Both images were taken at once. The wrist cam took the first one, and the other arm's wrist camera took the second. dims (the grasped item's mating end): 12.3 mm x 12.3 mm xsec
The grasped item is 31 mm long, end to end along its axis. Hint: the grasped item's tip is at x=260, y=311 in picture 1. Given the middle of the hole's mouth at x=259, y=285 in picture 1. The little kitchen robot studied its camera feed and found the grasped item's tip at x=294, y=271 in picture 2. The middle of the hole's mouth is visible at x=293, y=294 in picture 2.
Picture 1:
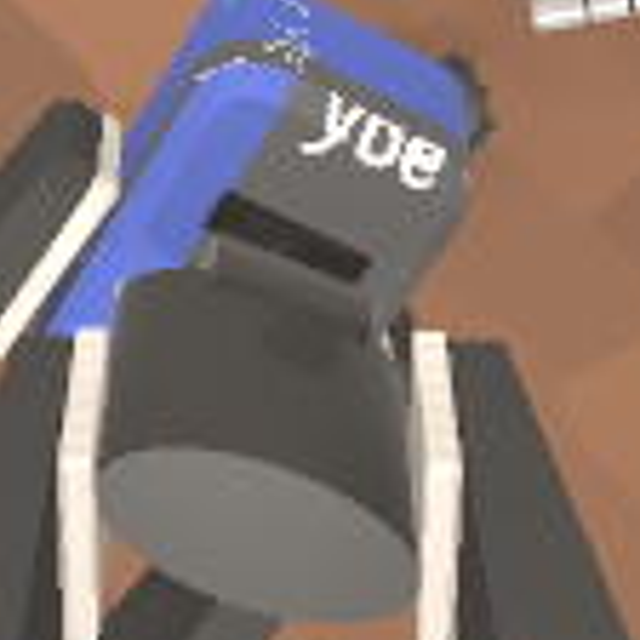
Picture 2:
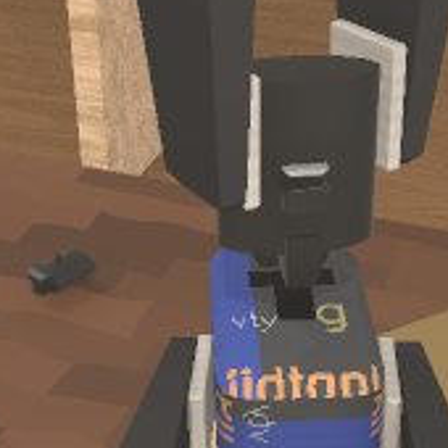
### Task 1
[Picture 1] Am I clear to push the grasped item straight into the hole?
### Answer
No. Swing the grasped item's back end 5° away from the viewer, pivoting on its tip. Turn it 5° clockwise, as seen from its back end. Then slide it straight in.
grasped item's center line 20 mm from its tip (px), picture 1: x=259, y=450
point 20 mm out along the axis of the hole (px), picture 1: x=247, y=438
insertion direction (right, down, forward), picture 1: [0.07, -0.53, 0.85]
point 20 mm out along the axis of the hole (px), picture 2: x=297, y=175
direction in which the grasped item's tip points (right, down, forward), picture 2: [0.00, 0.87, 0.49]
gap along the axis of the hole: 3.9 mm
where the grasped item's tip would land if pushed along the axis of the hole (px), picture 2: x=294, y=293
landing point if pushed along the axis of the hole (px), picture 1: x=262, y=283
